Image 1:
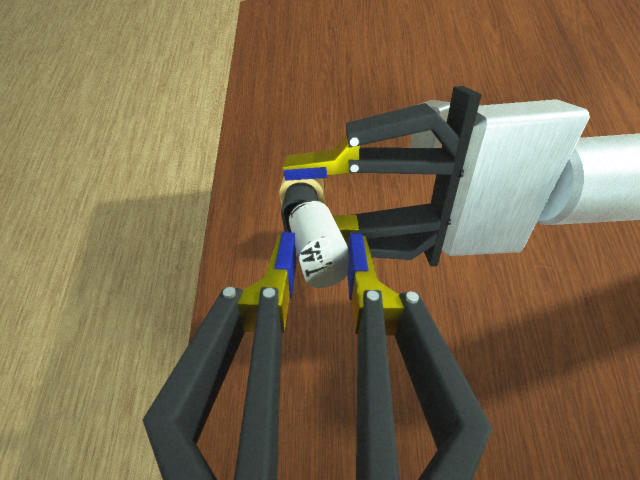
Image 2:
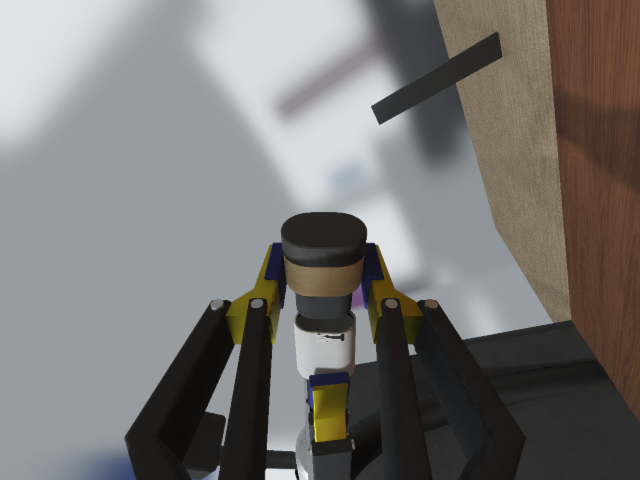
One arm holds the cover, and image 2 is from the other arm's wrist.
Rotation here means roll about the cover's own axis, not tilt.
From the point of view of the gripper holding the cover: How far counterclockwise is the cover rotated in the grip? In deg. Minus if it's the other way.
10
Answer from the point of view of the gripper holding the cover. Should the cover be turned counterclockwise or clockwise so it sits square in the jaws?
clockwise
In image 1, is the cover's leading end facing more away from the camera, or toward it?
away
